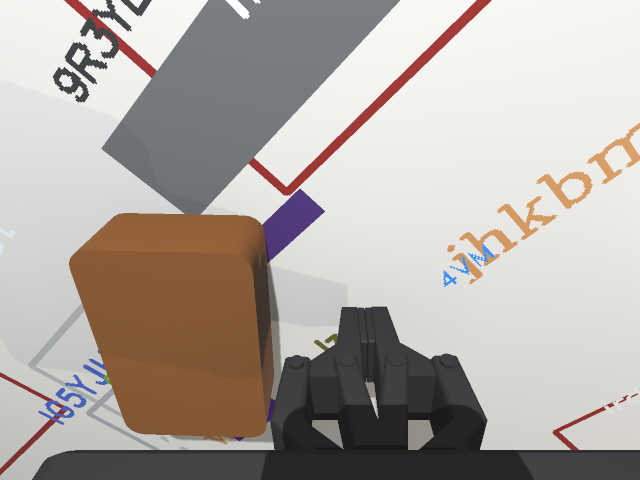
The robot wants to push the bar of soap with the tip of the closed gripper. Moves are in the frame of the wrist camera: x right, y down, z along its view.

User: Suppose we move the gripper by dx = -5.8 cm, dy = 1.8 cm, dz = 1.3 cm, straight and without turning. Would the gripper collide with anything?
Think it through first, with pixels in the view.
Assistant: Path of the gripper's tip: (363, 327) to (218, 365)
Height above the table: 0.8 cm to 0.6 cm
After 2.8 cm, a finger hits the bar of soap at (260, 362).
Answer: Yes.
